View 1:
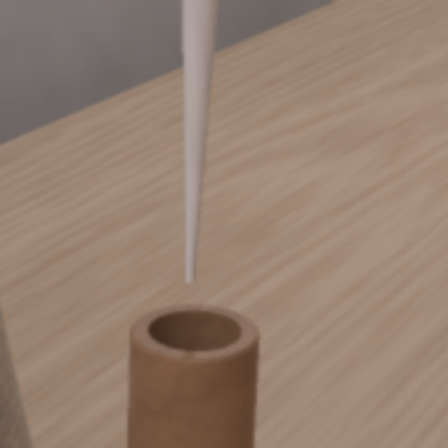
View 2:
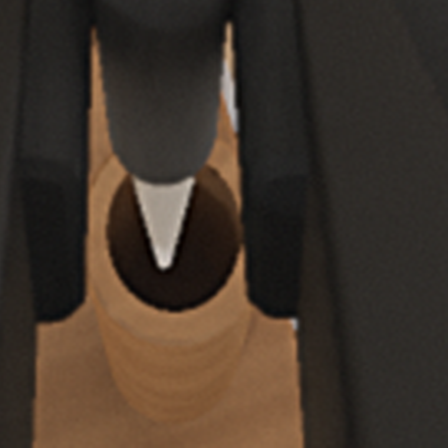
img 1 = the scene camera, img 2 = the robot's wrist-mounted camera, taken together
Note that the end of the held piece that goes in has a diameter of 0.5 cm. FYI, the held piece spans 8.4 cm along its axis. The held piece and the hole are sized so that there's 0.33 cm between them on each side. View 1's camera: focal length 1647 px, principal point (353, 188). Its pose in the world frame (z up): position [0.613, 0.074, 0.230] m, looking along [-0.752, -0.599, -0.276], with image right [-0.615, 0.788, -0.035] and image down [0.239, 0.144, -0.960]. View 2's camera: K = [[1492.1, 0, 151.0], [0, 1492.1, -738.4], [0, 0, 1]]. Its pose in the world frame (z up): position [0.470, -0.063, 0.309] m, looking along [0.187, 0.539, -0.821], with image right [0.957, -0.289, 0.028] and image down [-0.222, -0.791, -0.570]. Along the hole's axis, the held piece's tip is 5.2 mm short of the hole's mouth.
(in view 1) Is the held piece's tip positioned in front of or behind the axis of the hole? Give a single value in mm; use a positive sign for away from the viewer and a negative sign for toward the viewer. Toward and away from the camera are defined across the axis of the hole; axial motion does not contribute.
3
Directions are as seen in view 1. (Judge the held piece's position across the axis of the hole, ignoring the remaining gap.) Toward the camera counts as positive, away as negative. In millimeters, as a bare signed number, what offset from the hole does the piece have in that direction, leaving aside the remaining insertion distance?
-3
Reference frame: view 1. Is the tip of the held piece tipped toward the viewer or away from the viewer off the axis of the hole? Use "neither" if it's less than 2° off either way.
neither
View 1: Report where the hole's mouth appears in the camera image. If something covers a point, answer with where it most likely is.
(195, 330)
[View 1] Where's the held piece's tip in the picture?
(190, 281)
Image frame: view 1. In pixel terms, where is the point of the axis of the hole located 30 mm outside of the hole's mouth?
(203, 98)
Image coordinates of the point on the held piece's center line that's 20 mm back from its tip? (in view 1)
(195, 128)
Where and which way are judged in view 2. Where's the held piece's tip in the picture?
(164, 260)
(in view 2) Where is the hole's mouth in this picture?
(173, 229)
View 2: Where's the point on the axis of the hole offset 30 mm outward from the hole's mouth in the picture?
(174, 150)
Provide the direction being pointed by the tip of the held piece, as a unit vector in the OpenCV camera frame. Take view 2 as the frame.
[0.01, 0.67, 0.74]
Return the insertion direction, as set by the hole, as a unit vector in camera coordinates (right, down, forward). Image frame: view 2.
[0.01, 0.67, 0.74]
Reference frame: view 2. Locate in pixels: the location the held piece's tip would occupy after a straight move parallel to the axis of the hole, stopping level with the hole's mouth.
(164, 271)
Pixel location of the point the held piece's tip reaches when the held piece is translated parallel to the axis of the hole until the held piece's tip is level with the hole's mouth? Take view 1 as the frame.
(189, 319)
